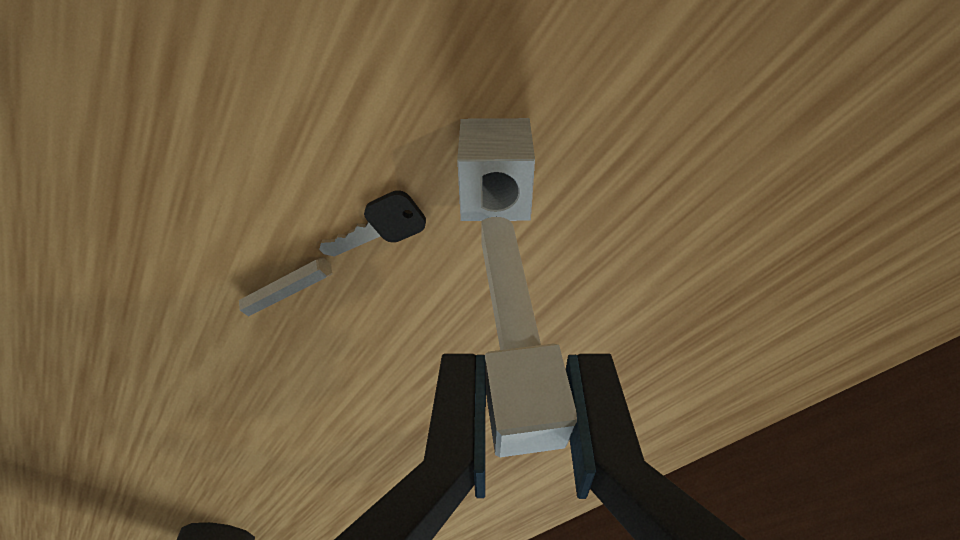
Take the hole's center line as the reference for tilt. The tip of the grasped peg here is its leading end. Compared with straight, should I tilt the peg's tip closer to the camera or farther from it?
Farther from the camera.
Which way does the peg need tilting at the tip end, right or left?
Right
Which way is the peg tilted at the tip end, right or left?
Left
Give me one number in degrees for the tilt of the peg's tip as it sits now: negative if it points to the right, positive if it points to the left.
+8°
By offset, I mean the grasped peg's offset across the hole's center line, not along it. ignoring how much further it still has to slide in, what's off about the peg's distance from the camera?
it's too far
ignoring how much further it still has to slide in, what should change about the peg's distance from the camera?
make it closer
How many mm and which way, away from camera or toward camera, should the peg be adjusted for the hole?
10 mm toward the camera.
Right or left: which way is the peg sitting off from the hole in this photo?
left
